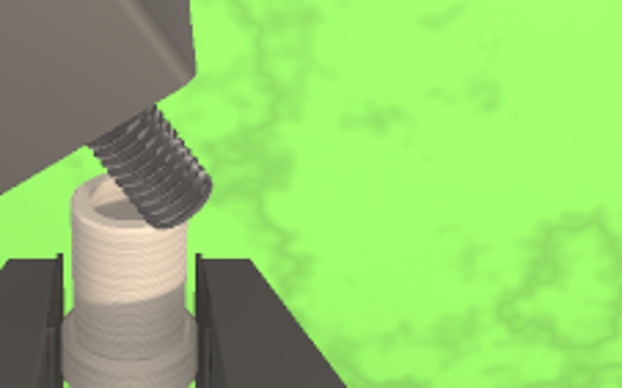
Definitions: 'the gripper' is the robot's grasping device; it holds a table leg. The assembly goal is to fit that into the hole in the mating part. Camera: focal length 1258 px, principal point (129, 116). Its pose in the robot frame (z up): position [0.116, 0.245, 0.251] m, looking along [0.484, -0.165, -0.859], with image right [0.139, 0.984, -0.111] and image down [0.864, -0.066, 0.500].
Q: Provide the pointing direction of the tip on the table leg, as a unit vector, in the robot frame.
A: [0.90, 0.44, -0.04]
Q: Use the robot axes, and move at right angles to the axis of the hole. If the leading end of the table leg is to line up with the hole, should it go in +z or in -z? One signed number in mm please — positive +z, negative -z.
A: -10.2
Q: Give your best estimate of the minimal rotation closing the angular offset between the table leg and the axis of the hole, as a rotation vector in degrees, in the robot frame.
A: [1, -4, -34]
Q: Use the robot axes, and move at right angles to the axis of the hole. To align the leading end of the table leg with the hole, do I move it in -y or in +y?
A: -y
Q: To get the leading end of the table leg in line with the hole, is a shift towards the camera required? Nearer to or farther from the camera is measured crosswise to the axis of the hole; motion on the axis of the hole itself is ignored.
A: no
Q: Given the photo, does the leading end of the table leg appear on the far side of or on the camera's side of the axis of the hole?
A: camera's side
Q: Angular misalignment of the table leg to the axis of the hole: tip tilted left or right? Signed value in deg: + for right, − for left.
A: 34
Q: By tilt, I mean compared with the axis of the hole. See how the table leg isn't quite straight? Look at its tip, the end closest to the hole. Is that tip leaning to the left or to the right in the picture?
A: Right
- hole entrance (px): (129, 198)
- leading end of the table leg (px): (181, 203)
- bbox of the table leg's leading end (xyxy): [149, 176, 214, 231]
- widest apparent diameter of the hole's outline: 83 px
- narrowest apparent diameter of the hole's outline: 43 px
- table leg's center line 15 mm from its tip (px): (96, 92)
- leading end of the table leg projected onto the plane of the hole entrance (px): (180, 253)
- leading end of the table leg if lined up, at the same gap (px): (129, 150)
